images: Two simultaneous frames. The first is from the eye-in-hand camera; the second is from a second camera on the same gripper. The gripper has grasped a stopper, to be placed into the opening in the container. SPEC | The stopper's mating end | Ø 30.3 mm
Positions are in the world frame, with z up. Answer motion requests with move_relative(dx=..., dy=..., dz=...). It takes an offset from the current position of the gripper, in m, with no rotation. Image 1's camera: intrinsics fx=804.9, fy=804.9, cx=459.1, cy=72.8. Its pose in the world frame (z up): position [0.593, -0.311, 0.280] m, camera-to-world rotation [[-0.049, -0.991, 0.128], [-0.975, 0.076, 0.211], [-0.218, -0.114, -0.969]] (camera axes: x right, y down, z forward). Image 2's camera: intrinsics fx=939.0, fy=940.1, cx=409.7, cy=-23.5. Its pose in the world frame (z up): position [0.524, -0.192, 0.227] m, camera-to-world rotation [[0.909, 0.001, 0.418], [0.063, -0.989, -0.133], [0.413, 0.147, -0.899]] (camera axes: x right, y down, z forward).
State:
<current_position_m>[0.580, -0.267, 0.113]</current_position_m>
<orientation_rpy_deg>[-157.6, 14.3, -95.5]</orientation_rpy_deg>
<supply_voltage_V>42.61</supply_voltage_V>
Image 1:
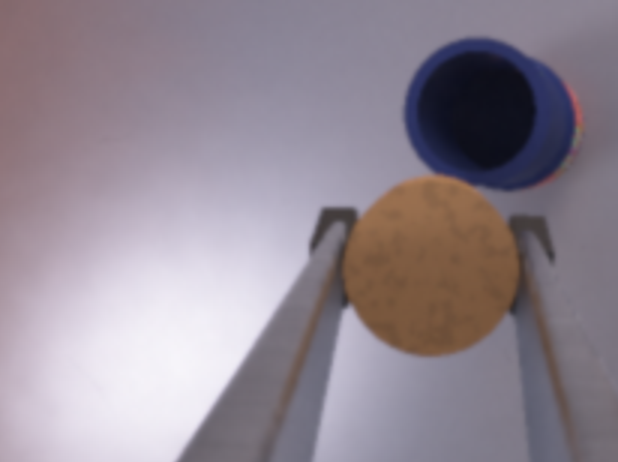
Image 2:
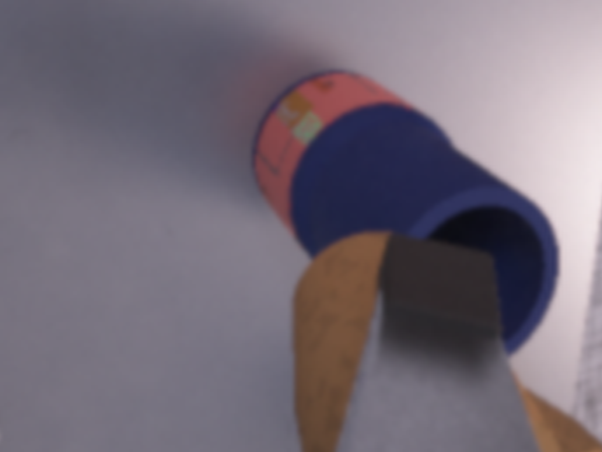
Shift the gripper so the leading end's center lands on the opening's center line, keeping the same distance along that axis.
move_relative(dx=0.029, dy=-0.009, dz=0.000)

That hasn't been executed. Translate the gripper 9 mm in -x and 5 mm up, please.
move_relative(dx=-0.009, dy=0.000, dz=0.005)
